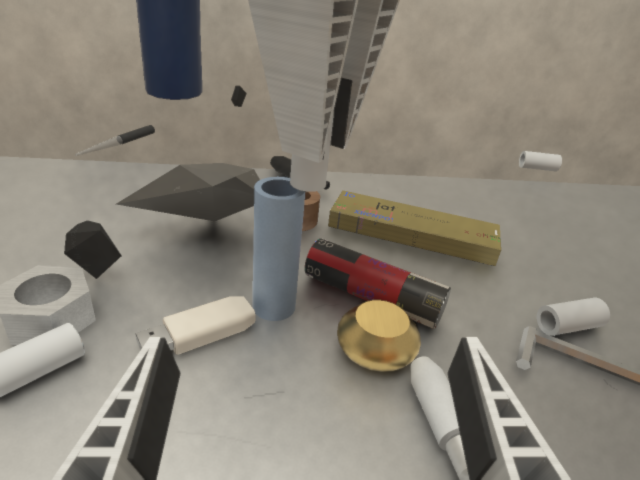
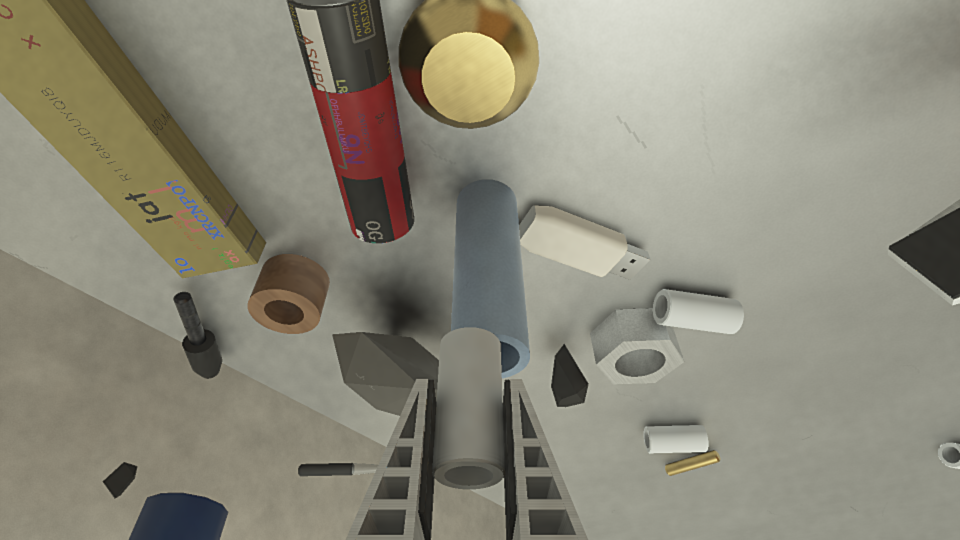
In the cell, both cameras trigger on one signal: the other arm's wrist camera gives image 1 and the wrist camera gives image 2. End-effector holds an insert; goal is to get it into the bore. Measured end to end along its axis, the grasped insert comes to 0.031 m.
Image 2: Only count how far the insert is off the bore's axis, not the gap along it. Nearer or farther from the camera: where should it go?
farther

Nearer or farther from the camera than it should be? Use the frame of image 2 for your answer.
nearer

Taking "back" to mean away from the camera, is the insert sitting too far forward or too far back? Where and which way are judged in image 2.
too far forward

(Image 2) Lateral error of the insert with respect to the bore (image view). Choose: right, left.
Left
